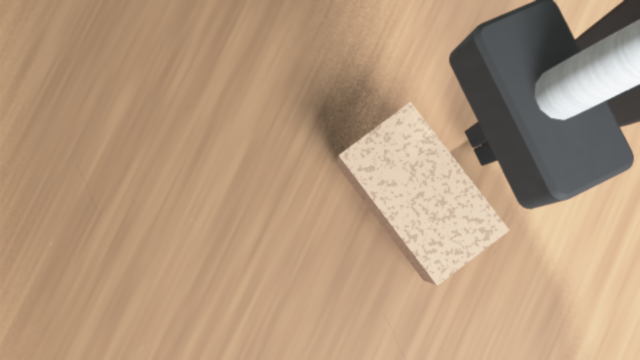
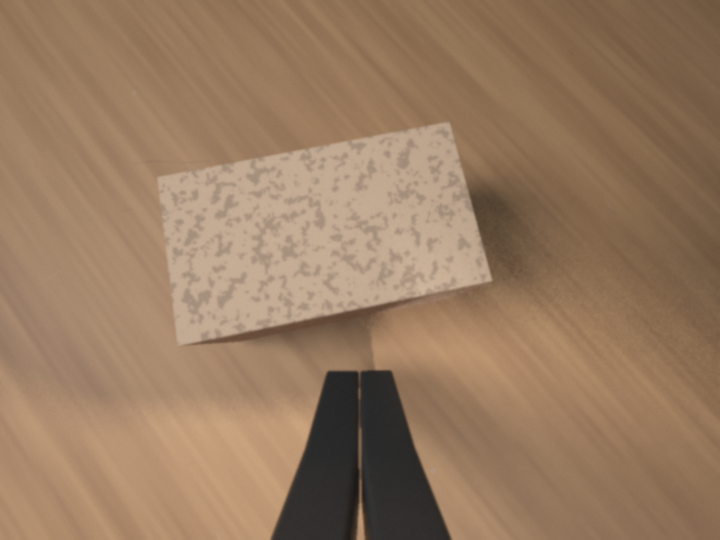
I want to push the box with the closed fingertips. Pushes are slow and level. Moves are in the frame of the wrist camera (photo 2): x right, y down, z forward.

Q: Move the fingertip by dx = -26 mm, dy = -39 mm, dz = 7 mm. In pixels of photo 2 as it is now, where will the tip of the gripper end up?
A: (267, 248)

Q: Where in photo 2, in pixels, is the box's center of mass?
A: (328, 248)

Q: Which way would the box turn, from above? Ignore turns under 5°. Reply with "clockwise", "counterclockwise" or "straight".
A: clockwise

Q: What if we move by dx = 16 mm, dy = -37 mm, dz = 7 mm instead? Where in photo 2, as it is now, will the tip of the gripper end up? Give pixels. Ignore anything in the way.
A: (416, 258)

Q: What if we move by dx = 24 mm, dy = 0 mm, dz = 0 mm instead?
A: (449, 394)

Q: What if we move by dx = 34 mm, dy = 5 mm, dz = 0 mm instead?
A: (485, 412)
